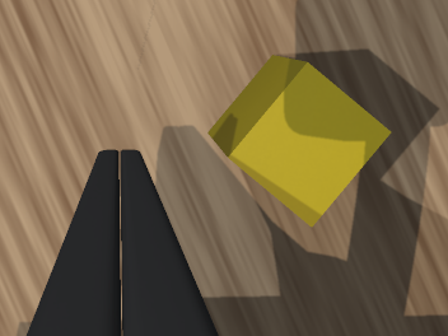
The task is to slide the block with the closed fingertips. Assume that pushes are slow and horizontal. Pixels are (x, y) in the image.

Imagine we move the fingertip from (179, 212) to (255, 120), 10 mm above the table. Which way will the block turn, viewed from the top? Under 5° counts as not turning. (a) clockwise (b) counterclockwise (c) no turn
a
